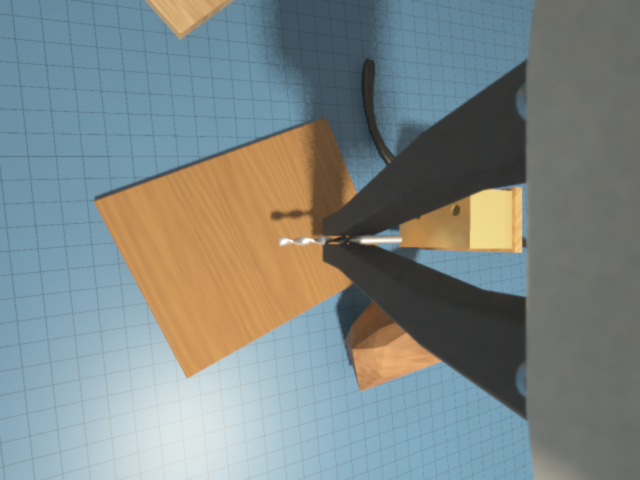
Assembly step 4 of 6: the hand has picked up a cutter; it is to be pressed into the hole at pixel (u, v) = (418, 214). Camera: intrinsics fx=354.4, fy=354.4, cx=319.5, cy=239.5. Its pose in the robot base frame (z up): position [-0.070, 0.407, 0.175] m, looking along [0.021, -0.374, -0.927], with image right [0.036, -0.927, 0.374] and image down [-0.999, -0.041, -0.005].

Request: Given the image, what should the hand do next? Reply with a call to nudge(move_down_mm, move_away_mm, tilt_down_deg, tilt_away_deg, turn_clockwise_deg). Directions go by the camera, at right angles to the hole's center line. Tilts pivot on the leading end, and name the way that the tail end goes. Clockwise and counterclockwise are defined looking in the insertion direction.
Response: nudge(-12.2, 0.7, -2, -7, 0)

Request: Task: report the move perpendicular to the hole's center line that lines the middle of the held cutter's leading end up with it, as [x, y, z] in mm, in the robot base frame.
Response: [12.3, 0.3, 0.1]

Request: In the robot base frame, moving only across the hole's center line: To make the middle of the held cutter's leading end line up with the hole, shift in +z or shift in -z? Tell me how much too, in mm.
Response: +z, 0.1 mm

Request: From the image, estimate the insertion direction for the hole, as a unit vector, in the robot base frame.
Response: [0.03, -1.00, 0.00]

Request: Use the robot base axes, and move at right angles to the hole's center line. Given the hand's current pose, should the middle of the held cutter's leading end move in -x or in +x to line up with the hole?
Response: +x

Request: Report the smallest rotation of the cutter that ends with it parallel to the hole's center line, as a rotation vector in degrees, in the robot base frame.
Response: [7, 0, -2]

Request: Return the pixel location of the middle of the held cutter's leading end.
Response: (400, 239)

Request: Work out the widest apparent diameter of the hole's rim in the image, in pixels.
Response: 10 px

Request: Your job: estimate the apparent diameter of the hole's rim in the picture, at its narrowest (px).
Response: 6 px

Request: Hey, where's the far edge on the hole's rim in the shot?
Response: (415, 214)

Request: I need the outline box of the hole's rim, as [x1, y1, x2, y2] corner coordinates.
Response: [415, 209, 421, 219]

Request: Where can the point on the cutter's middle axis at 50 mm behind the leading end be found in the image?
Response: (299, 241)

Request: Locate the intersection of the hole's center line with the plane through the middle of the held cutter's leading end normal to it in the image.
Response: (400, 213)

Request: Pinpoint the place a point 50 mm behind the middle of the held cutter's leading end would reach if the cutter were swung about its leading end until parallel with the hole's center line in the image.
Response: (303, 237)

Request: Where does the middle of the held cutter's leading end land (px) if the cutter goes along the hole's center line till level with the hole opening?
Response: (417, 239)

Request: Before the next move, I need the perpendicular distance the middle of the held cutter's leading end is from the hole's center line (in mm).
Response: 12.3 mm

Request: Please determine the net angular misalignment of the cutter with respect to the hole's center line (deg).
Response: 8°
